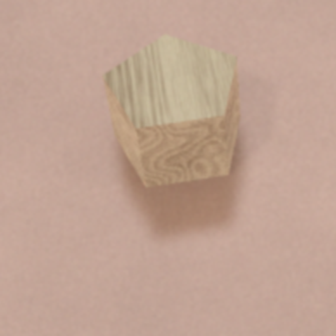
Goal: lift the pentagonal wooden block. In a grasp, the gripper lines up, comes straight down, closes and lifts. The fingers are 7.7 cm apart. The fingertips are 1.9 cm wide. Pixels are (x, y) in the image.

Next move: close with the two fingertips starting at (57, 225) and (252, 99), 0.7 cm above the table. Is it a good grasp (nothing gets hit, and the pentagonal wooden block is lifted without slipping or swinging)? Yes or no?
Yes
